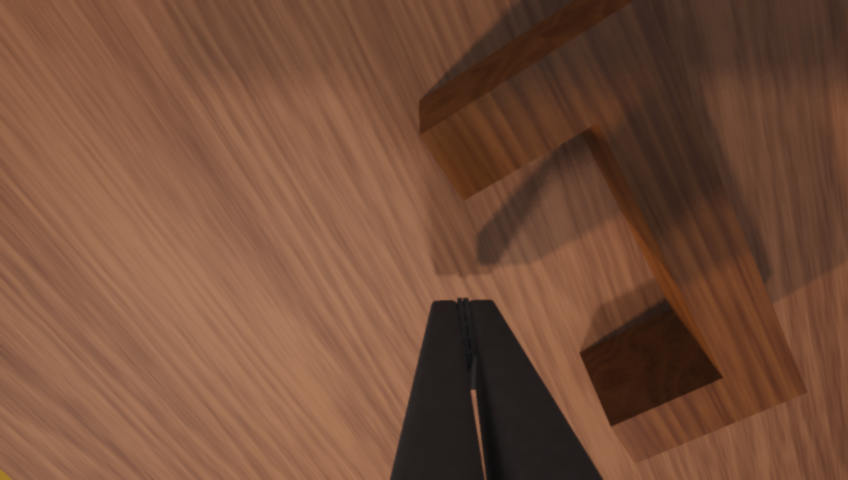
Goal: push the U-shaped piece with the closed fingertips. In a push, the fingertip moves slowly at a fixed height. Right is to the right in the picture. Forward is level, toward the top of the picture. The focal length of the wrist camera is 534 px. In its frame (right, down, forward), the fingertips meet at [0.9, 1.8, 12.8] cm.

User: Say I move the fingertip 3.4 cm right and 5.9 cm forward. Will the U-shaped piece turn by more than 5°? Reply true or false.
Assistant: true
